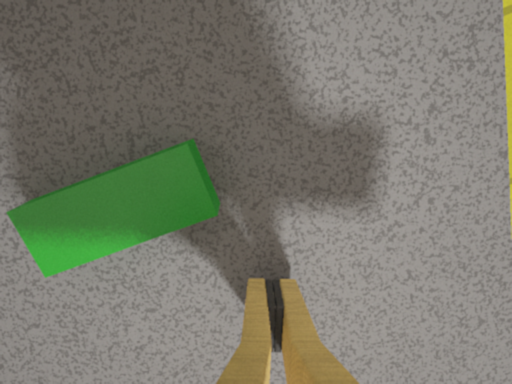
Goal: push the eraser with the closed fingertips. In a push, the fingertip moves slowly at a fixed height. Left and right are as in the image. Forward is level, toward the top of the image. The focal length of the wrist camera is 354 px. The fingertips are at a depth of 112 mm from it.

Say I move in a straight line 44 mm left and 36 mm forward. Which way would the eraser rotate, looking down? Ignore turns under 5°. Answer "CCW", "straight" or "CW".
CCW
